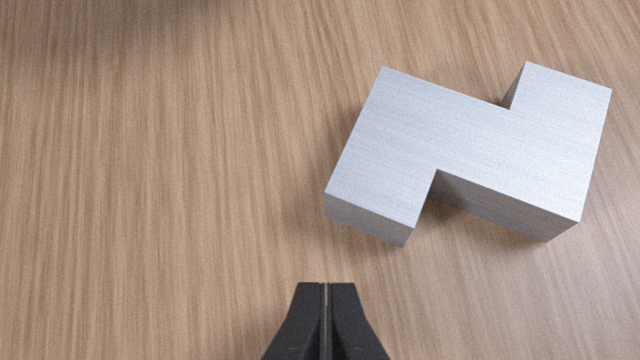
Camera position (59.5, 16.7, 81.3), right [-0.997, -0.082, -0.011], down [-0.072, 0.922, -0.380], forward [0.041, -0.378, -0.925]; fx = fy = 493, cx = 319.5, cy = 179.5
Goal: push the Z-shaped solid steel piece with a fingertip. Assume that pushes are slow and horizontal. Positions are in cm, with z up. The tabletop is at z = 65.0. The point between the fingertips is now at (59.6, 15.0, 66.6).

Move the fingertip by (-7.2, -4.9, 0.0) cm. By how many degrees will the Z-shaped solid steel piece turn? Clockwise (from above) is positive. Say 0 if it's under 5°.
-22

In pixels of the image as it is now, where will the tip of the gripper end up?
(562, 179)

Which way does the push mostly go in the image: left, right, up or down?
right
